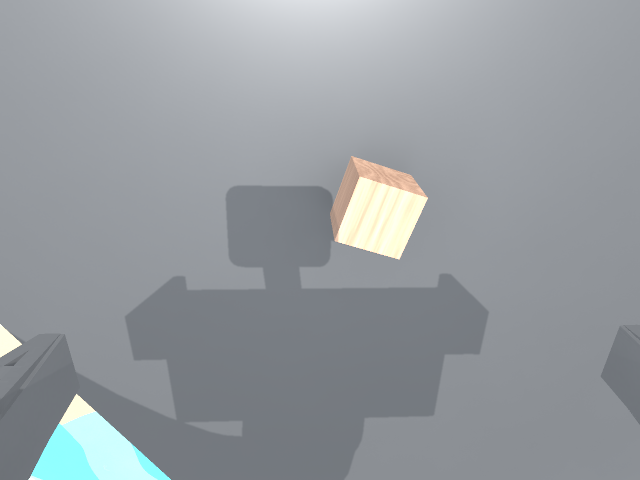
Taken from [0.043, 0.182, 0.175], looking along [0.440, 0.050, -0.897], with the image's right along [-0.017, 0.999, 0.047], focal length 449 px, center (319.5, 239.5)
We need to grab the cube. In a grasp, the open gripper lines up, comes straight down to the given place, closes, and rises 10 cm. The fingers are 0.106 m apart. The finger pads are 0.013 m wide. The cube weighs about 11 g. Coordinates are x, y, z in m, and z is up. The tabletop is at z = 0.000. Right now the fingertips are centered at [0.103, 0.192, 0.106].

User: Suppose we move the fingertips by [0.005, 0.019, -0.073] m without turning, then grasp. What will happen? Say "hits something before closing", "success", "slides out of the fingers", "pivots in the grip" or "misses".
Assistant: misses

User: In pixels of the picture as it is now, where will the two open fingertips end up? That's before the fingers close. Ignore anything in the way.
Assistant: [228, 226] and [529, 224]
